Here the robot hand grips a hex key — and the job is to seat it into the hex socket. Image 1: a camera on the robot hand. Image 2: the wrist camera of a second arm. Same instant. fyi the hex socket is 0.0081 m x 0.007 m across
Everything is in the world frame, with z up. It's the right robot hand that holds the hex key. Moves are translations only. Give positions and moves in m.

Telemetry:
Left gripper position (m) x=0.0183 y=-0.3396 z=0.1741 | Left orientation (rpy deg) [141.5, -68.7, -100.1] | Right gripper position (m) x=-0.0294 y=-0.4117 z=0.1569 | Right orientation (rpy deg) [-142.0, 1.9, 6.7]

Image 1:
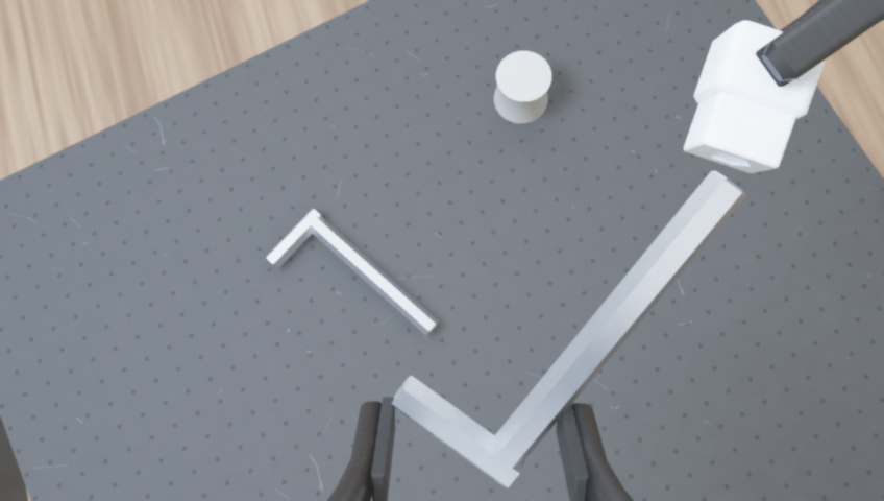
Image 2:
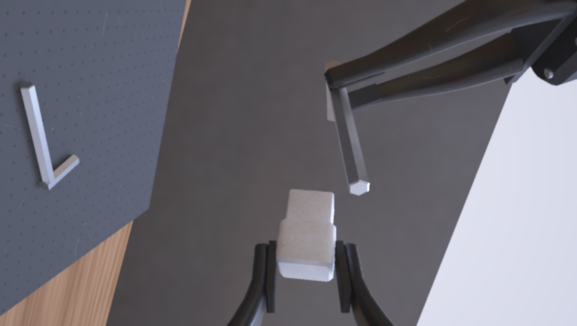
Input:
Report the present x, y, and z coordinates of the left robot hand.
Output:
x=0.0183 y=-0.3396 z=0.1741
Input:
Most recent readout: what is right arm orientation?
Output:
[-142.0, 1.9, 6.7]
